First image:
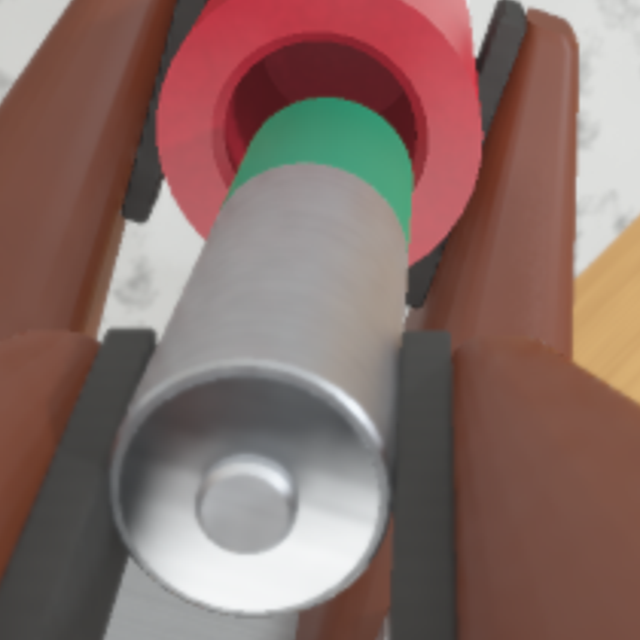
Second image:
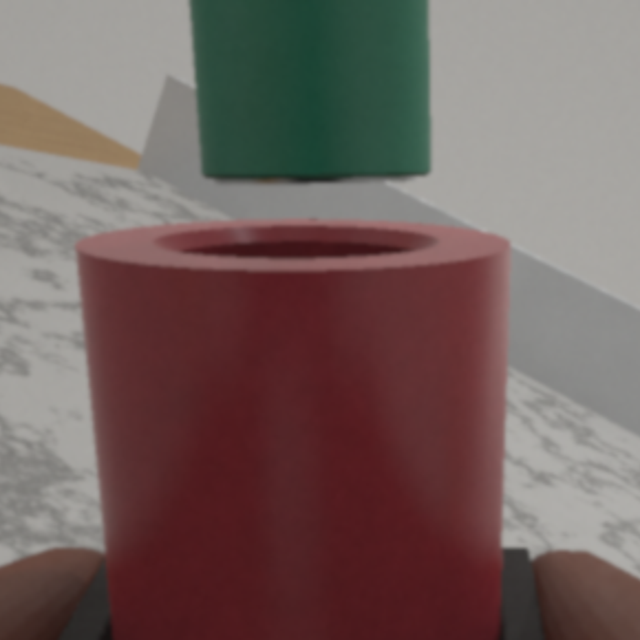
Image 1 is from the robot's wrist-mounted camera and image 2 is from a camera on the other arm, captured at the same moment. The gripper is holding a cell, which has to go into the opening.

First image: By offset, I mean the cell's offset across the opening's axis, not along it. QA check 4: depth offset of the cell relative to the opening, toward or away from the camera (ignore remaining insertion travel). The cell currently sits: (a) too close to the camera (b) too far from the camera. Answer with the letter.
b

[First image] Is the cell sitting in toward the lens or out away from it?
out

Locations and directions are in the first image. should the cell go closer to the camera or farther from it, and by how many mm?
closer to the camera, 2 mm

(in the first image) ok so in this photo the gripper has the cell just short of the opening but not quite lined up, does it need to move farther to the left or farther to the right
farther to the left

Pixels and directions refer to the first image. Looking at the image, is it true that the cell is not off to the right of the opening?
No

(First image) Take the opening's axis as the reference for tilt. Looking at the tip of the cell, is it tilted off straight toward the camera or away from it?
Away
